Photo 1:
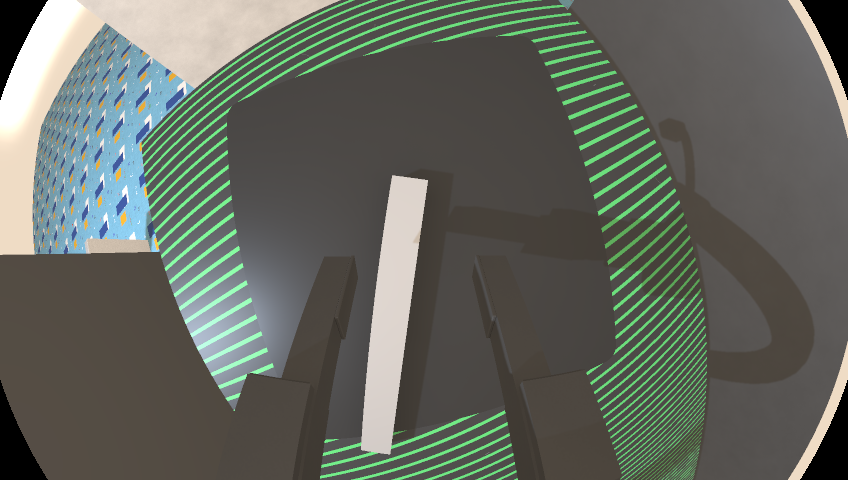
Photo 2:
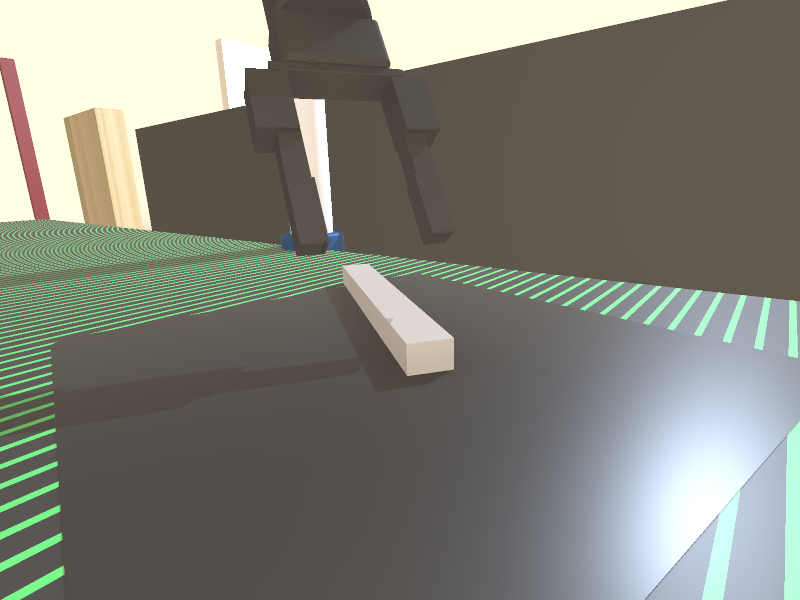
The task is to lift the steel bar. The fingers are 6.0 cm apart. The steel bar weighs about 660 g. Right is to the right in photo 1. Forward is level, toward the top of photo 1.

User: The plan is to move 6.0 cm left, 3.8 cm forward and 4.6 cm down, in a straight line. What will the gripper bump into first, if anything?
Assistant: The steel bar

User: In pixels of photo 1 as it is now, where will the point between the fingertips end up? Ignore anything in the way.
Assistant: (328, 205)

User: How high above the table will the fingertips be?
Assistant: 1.0 cm
